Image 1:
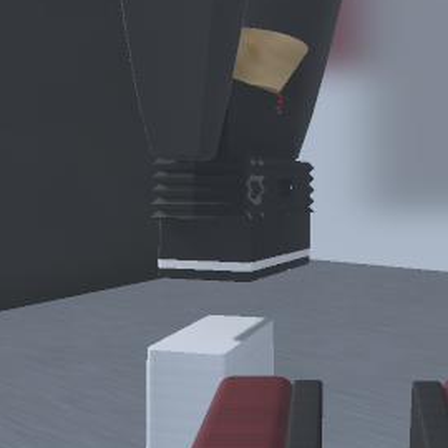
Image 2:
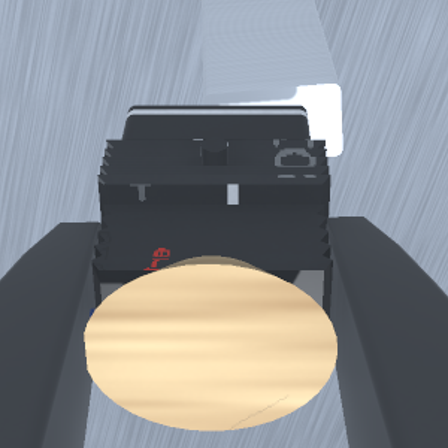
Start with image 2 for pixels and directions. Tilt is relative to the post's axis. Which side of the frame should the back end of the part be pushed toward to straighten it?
Right
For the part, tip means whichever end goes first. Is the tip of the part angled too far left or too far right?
Too far right
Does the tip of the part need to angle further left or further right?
Further left
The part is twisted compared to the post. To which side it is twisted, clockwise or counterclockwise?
Clockwise
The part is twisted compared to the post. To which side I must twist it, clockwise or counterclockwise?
Counterclockwise
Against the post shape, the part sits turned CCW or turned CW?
CW
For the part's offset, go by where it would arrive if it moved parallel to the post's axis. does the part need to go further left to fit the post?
no
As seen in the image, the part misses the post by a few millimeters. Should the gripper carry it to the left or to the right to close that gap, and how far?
To the right, 9.9 mm
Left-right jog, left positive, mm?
-9.9 mm
